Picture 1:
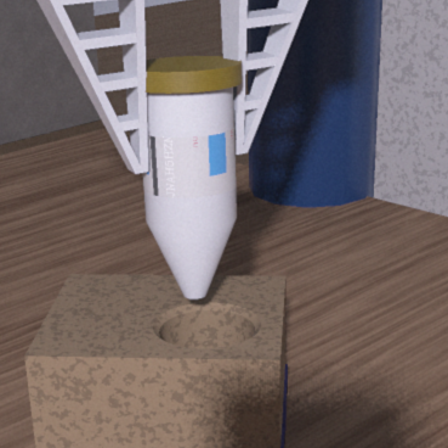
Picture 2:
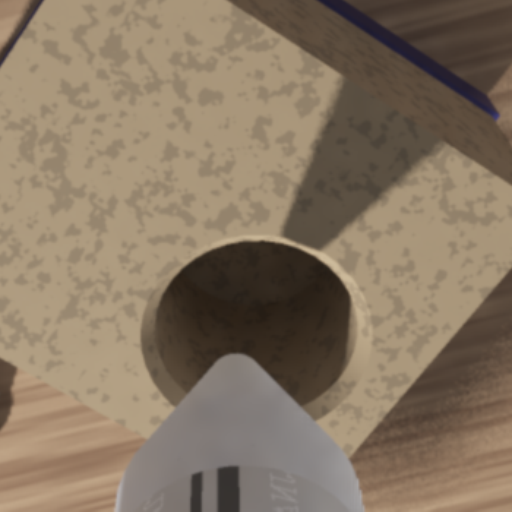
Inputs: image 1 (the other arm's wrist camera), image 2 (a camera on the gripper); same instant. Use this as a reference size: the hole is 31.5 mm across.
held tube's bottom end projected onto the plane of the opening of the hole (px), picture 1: (196, 325)
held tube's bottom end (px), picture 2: (235, 376)

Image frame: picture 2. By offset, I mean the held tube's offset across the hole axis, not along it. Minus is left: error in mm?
-3.1 mm

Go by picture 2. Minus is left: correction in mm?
3.1 mm
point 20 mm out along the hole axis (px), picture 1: (205, 267)
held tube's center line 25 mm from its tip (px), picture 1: (191, 219)
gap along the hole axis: 10.6 mm
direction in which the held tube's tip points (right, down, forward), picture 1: [0.04, 0.91, 0.41]
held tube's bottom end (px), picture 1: (195, 295)

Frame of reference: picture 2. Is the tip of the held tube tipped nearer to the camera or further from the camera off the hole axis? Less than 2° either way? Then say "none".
further

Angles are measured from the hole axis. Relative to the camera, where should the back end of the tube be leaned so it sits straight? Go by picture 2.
Away from the camera
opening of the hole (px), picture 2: (256, 338)
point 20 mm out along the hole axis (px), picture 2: (259, 433)

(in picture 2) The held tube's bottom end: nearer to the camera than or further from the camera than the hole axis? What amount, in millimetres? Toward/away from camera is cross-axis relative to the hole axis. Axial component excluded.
nearer, 1.6 mm
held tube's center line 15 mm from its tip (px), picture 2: (237, 449)
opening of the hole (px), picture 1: (207, 324)
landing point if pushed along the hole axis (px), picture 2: (235, 329)
